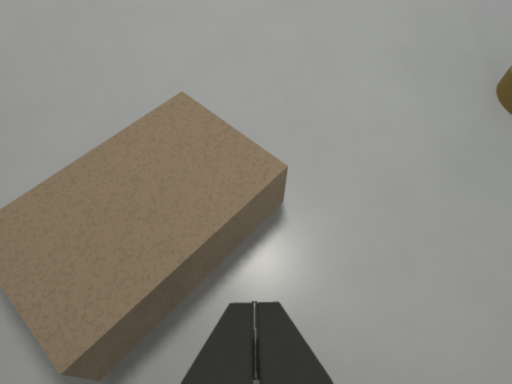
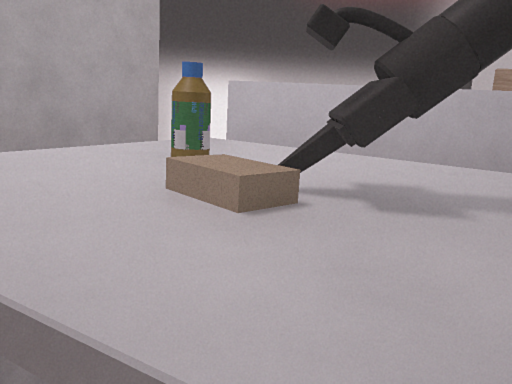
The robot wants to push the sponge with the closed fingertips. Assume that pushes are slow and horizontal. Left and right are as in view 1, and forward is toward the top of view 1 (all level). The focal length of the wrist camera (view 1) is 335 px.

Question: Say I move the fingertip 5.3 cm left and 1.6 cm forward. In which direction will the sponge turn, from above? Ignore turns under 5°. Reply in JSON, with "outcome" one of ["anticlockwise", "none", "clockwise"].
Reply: {"outcome": "clockwise"}
